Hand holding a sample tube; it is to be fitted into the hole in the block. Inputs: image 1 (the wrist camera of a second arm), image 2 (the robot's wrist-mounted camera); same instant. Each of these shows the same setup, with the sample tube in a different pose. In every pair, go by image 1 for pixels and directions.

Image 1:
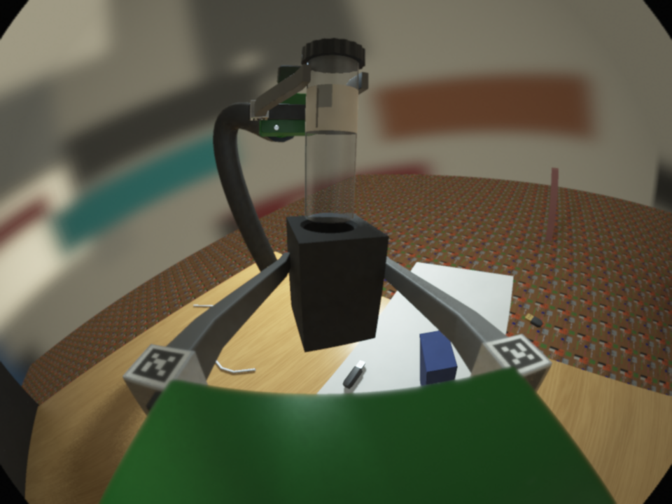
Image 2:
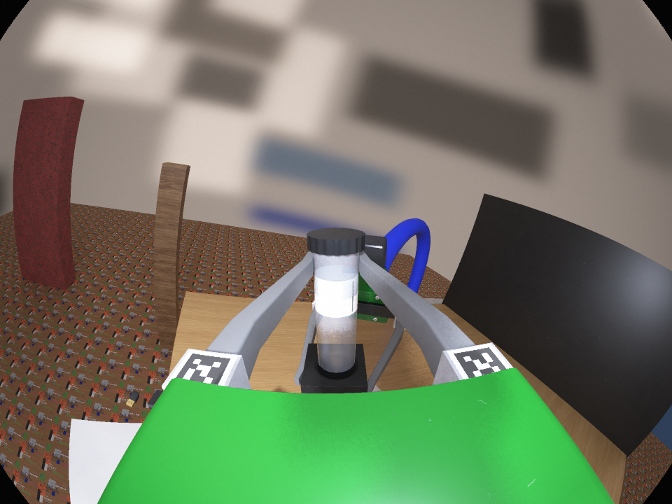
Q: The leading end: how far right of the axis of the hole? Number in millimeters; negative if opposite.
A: 0.0
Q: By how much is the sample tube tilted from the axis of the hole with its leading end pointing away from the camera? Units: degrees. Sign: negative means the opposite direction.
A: 0
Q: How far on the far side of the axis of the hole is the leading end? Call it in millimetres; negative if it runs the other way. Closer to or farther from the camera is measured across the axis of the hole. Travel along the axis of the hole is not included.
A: 0.0
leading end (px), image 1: [329, 217]

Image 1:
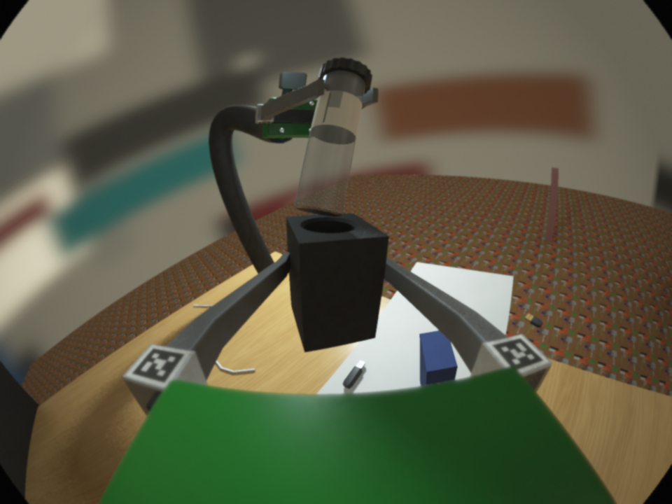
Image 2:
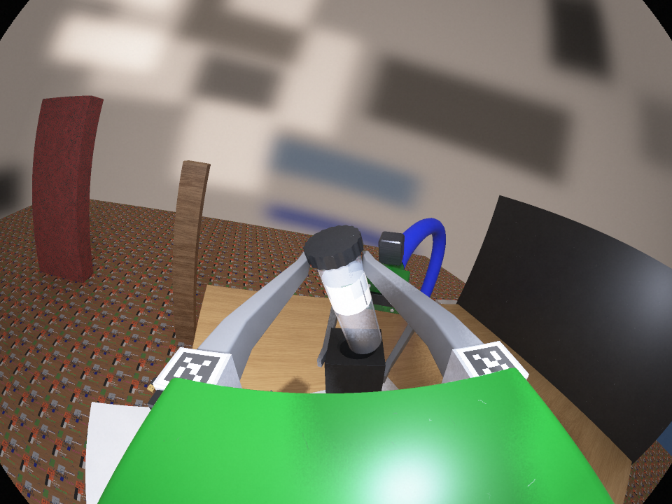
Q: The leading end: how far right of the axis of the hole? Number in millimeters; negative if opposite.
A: -6.6
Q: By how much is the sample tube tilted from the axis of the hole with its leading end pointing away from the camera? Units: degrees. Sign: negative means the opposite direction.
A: -20
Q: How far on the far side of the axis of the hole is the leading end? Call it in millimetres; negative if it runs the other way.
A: -0.4
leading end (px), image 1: [318, 212]

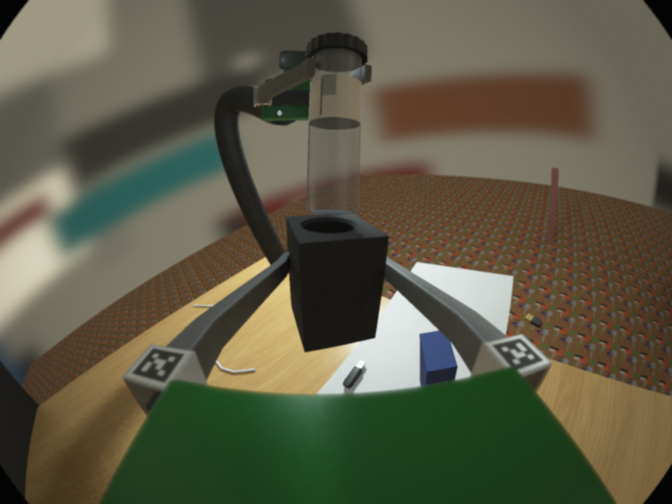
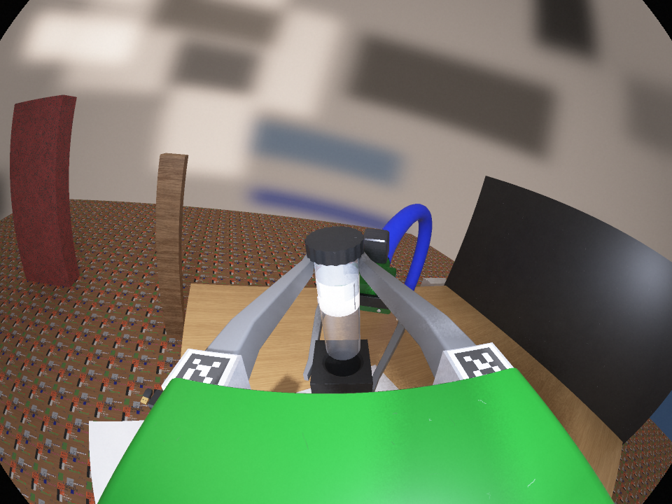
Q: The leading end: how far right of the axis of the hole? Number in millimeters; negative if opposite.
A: 1.8
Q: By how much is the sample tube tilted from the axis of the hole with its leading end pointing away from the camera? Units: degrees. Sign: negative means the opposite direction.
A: -7
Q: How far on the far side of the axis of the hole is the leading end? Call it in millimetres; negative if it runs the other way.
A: -7.4
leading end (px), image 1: [332, 211]

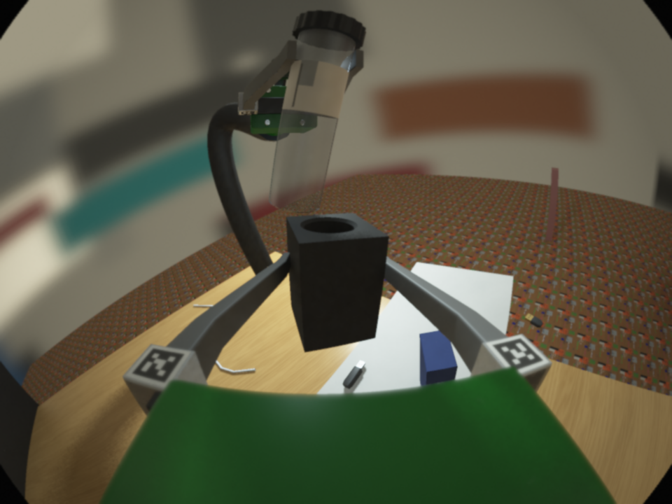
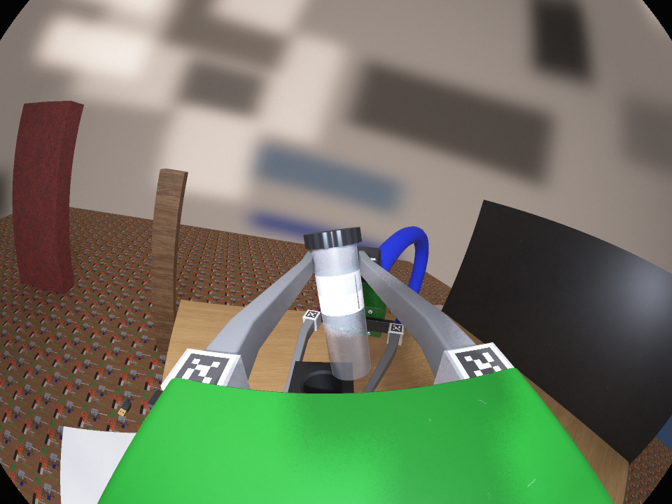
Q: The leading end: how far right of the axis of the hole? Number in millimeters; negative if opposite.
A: -20.0
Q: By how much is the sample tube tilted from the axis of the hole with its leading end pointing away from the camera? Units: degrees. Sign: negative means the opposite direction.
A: 7
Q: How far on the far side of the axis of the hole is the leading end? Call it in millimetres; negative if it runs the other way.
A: -7.2
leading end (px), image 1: [294, 204]

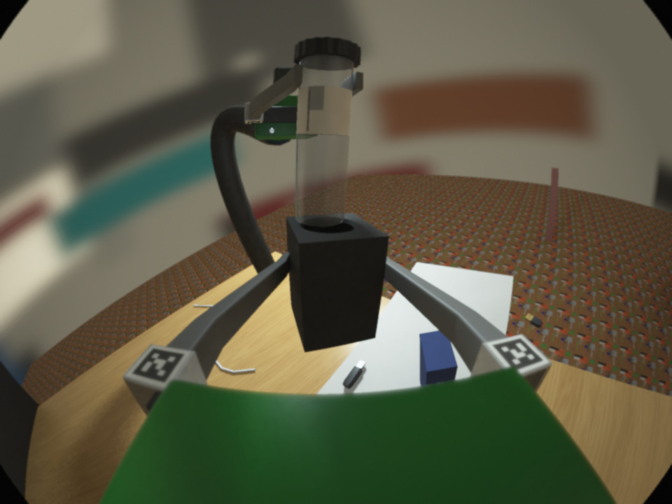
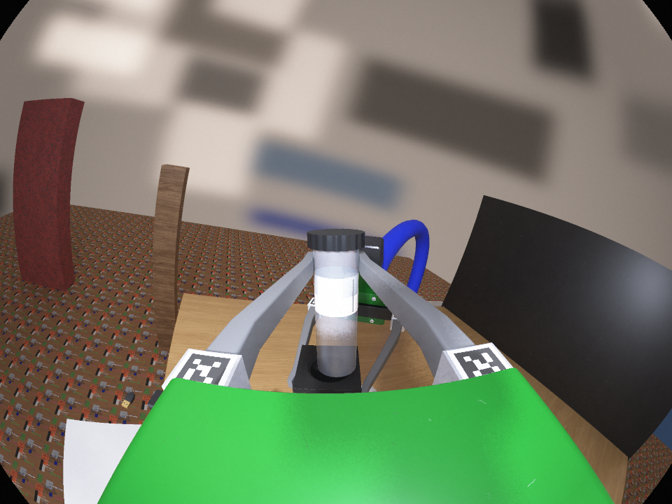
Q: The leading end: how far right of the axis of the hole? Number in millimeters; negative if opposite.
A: -5.6
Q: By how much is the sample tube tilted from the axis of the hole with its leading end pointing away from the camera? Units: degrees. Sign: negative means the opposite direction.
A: 4
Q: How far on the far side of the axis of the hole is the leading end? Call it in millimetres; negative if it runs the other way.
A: 0.6
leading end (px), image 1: [319, 219]

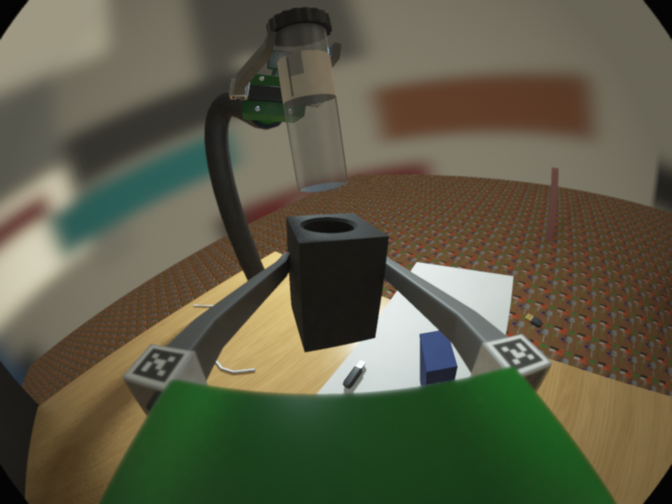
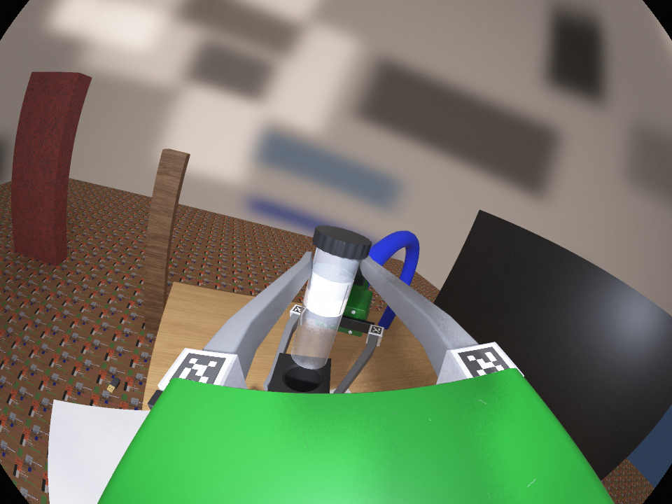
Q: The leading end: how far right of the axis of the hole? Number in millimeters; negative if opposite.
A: -3.8
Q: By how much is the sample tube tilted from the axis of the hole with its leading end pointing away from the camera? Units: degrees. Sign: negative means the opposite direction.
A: 2
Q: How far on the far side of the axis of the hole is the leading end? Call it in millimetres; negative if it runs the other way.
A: -2.2
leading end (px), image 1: [323, 186]
